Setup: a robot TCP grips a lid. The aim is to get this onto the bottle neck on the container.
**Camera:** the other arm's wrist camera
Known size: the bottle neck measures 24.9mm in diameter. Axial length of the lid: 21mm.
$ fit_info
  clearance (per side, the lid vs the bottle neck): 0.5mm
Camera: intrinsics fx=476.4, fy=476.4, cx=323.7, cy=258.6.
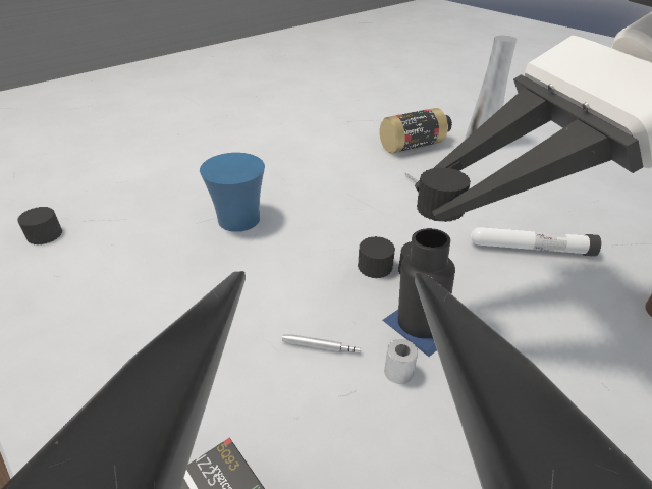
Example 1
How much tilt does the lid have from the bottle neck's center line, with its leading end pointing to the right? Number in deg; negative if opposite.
-1.7
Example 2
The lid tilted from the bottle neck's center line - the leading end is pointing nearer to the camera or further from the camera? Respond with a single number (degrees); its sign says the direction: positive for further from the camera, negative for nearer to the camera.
1.2
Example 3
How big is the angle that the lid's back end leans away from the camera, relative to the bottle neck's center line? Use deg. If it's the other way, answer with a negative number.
-1.2
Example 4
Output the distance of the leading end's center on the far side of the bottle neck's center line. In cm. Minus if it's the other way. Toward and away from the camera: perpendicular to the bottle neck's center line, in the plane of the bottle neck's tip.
0.17
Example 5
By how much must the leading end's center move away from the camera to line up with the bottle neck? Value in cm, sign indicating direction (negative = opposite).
-0.17
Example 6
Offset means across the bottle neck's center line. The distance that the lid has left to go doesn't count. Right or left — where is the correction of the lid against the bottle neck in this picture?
Left
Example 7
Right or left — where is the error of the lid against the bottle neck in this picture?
Right
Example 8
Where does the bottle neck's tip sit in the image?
(431, 238)
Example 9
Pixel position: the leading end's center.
(440, 208)
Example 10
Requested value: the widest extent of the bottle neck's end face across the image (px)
38
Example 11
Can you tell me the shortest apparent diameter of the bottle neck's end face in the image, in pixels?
20
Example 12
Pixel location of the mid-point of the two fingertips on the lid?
(425, 202)
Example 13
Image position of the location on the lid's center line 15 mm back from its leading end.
(443, 187)
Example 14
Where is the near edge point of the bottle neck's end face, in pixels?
(429, 248)
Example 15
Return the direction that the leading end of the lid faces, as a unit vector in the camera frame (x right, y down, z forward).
[0.02, 0.79, 0.62]
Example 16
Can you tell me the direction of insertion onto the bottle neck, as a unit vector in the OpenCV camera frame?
[0.04, 0.80, 0.59]
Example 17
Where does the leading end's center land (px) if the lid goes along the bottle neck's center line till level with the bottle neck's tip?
(437, 237)
